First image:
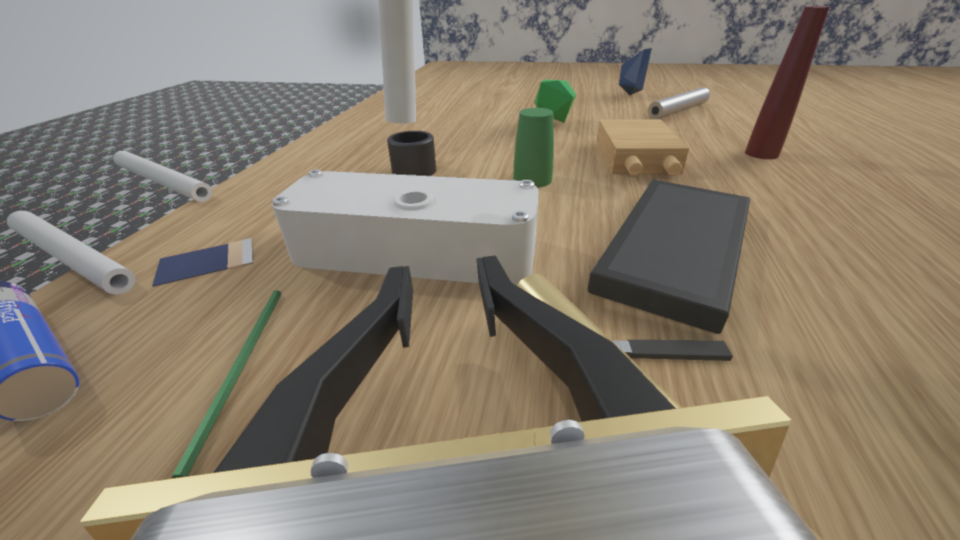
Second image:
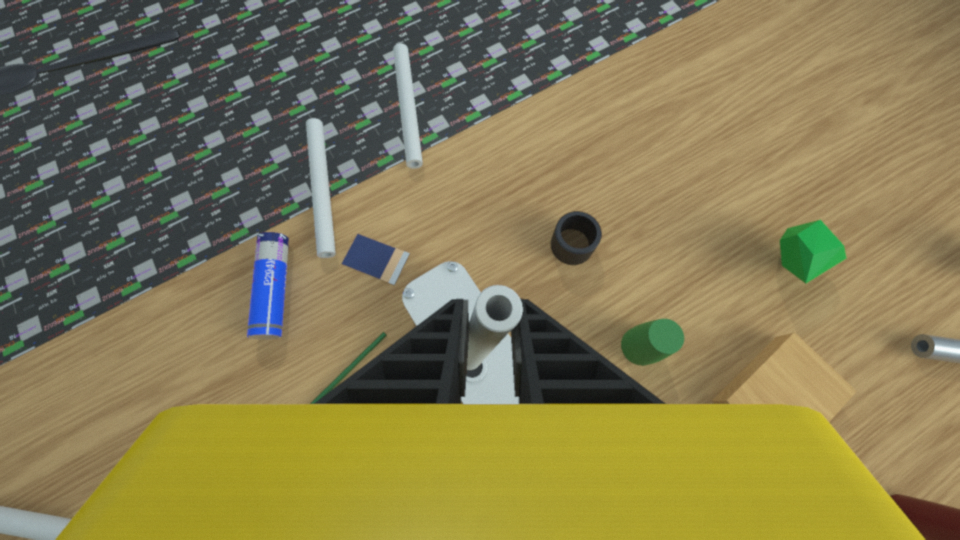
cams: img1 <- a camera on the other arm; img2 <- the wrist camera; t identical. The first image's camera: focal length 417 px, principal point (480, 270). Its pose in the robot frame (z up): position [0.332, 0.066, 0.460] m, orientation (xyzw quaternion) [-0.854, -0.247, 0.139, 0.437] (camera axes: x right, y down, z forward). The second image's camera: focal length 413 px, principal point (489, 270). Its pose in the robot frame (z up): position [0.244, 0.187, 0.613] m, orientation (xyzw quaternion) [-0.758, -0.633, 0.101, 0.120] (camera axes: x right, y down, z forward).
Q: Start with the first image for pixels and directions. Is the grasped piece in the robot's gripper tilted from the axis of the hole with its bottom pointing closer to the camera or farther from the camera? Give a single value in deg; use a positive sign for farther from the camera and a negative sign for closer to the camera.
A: -4
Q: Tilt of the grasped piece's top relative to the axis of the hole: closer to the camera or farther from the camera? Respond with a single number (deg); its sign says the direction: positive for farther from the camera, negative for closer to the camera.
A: 4
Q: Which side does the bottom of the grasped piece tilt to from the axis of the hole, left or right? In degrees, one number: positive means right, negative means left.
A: -5
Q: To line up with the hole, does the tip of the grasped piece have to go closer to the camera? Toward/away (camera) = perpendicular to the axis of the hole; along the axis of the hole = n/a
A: yes
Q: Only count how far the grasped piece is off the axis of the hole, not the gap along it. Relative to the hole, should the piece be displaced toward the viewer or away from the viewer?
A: Toward the viewer
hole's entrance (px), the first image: (413, 197)
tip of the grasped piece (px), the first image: (400, 120)
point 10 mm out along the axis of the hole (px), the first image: (410, 174)
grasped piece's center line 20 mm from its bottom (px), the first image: (398, 59)
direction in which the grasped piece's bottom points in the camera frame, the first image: [-0.05, 0.86, 0.51]
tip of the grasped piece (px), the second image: (469, 357)
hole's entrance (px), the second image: (472, 367)
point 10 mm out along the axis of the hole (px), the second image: (471, 365)
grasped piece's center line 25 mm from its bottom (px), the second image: (473, 351)
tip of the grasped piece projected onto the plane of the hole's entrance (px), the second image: (472, 363)
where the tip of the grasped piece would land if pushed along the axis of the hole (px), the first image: (410, 196)
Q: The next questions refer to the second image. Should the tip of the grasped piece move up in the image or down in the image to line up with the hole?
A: down
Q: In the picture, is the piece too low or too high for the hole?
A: It's too high in the picture.
